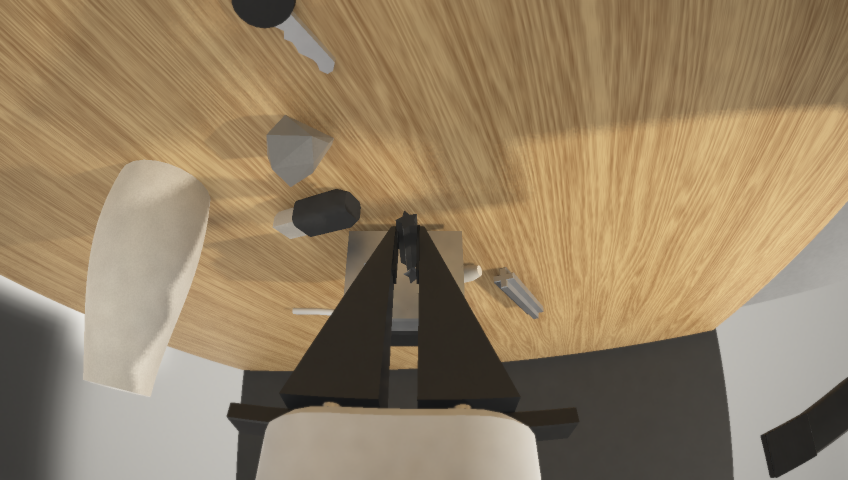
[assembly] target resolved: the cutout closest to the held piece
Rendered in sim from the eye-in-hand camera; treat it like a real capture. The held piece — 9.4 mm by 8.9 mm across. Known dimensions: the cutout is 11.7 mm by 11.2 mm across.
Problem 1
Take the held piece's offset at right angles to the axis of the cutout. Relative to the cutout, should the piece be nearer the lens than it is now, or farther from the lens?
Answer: Farther
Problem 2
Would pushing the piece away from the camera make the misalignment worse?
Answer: No
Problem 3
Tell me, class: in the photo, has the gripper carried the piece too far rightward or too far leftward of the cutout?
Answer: It has carried it too far leftward.
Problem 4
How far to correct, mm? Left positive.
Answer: -1.5 mm
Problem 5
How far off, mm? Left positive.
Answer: 1.5 mm
